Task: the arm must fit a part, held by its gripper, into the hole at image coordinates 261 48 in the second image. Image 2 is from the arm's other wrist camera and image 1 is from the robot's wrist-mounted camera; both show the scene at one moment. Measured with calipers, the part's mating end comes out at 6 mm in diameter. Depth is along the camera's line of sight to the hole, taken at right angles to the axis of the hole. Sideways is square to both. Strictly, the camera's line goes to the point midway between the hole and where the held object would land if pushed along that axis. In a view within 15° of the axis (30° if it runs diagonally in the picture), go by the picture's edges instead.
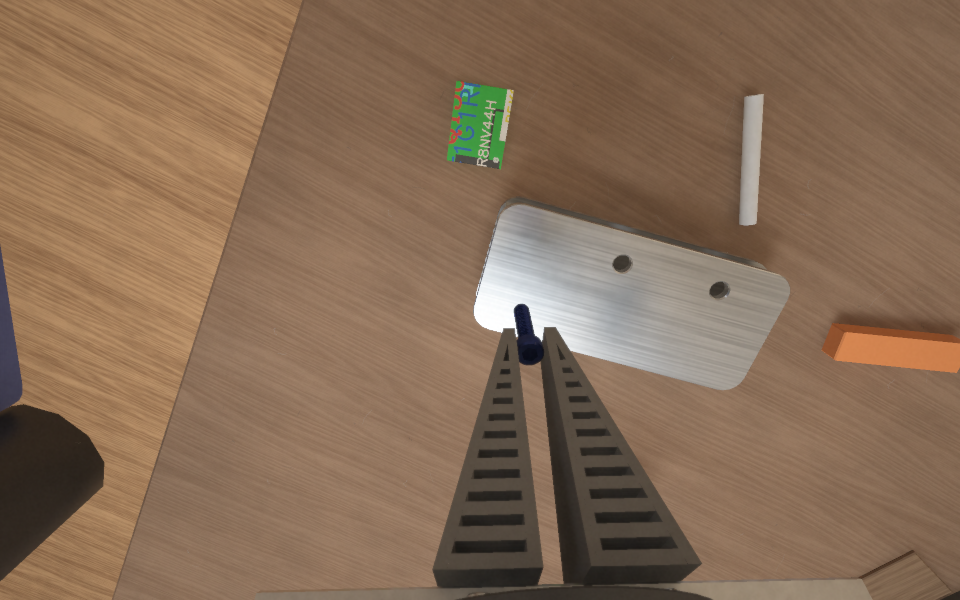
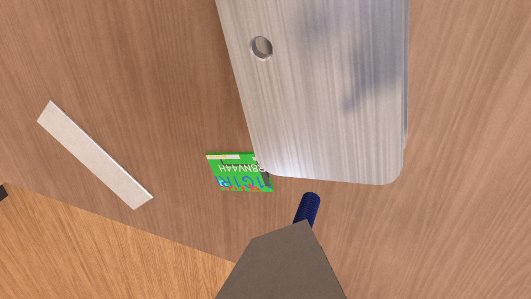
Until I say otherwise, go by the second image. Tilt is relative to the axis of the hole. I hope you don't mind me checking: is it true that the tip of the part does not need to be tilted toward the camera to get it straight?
No
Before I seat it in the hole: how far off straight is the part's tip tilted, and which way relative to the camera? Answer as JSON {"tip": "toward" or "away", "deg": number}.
{"tip": "away", "deg": 7}
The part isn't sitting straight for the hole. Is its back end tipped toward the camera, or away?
Toward
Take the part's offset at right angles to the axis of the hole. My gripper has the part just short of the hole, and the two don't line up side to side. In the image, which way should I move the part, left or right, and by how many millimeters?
Left, 39.5 mm
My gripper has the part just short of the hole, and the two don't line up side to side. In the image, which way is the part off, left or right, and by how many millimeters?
Right, 39.5 mm
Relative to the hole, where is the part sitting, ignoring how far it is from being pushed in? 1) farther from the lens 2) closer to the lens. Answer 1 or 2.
1
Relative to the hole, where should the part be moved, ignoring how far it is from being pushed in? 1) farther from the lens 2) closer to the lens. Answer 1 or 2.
2
